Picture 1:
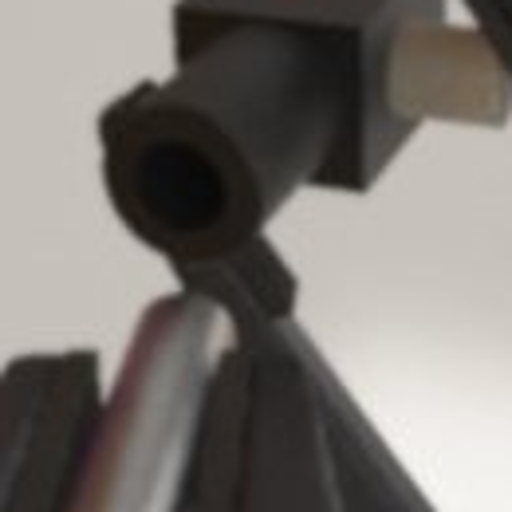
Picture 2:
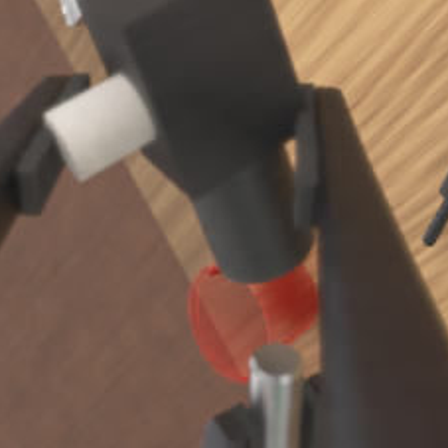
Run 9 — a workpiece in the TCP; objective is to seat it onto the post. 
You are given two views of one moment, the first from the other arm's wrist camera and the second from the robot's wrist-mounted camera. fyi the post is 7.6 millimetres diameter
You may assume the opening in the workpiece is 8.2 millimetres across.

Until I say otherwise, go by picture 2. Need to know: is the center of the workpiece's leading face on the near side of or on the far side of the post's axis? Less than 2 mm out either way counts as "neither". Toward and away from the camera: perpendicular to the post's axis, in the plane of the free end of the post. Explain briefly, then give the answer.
Picture 2: leading end at [266, 247], post at [277, 358]
Picture 1: leading end at [179, 187], post at [185, 335]
Let g be the gap along the axis, d the offset away from picture 2's camera, and s the offset to the right in picture 2
s ≈ -2.1 mm
In picture 2 it looks 14.3 mm out along the axis: 0.73 g + 0.68 d + 0.01 s = 14.3
In picture 1 it looks -4.1 mm across the axis (right is positive): -0.78 d - 0.63 s = -4.1
Solving: g = 13.1 mm, d = 7.0 mm
Final answer: Far side
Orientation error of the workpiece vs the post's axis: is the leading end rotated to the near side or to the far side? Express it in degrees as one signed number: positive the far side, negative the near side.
4
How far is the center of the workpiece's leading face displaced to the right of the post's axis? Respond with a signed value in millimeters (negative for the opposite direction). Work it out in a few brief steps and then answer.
Leading end at [266, 247], post at [277, 358]
Gap along the axis ≈ 13.1 mm
Pushed straight on, it lands at [263, 322]
Its miss has a component of 14.7 px left
Scale that way ≈ 7.07 px/mm
Offset = 14.7 / 7.07 = 2.1 mm
Final answer: -2.1
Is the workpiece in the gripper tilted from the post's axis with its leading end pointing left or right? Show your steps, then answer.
Leading end at [266, 247]
30 mm back along its center line: [196, 65]
If it were straight, that would be at [273, 50]
The difference has a component of 75.5 px left
At about 7.86 px/mm, that's 75.5 / 7.86 = 9.6 mm
Its back end leans asin(9.6 / 30) = 19° that way, so its leading end points right
Final answer: Right
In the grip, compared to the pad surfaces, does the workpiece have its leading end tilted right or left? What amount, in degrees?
Right, 19°
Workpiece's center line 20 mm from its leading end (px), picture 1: [275, 93]
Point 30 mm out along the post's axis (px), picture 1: [230, 196]
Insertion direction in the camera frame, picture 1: [-0.06, 0.34, -0.94]
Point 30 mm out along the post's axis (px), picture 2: [285, 168]
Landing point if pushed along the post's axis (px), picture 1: [154, 248]
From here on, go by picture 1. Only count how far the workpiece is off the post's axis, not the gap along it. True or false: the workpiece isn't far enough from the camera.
True
